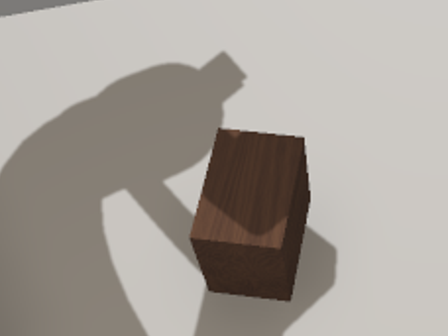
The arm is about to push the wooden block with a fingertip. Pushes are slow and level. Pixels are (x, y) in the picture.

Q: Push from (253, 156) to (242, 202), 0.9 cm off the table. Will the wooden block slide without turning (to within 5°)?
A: No
